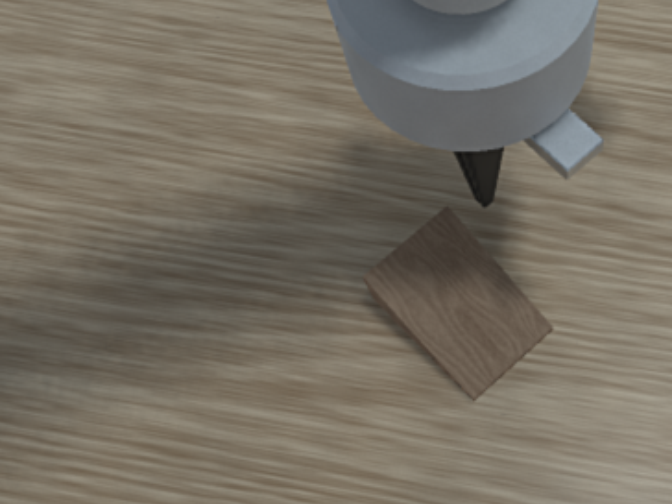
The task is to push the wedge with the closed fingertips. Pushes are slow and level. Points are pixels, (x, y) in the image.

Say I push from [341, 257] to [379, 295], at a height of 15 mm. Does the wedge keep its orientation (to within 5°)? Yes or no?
No
